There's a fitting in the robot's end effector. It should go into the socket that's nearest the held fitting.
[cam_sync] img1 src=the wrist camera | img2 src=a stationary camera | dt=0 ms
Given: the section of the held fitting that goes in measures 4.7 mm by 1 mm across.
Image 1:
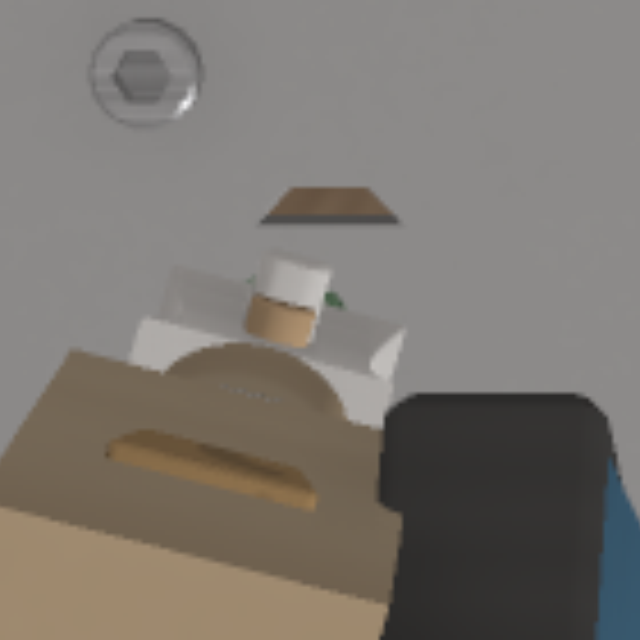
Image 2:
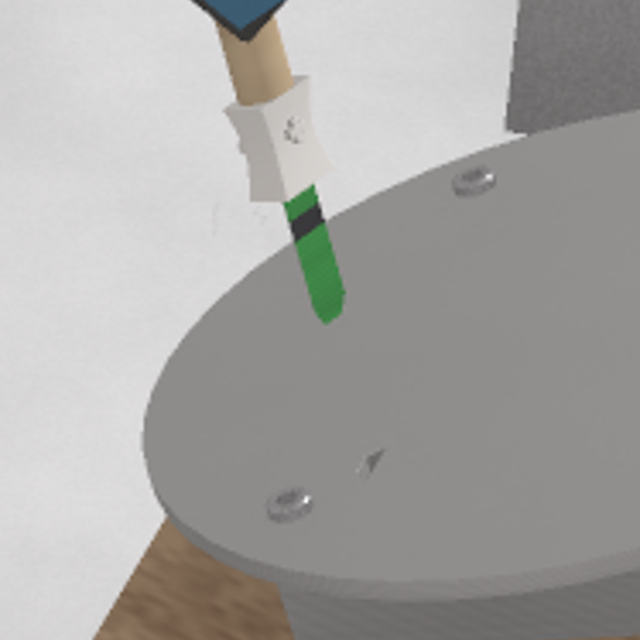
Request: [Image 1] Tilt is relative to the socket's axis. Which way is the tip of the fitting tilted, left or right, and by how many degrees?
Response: Left, 6.9 degrees
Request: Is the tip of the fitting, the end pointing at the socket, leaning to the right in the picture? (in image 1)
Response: No
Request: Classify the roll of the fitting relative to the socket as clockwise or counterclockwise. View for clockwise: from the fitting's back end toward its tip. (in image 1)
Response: Clockwise
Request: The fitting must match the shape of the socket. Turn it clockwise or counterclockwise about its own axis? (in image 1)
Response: Counterclockwise
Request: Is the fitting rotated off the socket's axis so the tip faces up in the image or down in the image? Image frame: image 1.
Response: Down
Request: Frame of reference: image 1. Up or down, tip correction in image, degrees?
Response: Up 2.0°
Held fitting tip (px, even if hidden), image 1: (298, 288)
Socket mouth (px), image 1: (328, 206)
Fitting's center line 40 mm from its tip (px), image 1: (196, 563)
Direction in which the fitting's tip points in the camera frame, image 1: [-0.12, -0.09, 0.99]
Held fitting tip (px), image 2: (331, 319)
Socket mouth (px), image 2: (368, 465)
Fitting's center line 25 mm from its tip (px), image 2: (260, 73)
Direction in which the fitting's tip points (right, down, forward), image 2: [0.28, 0.90, 0.34]
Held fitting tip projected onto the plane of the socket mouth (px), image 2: (374, 456)
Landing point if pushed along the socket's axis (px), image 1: (367, 208)
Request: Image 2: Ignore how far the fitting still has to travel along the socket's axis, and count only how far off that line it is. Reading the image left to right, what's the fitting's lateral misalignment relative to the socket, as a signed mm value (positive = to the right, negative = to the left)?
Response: +1 mm
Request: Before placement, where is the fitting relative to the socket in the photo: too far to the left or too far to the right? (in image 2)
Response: It's too far to the right.
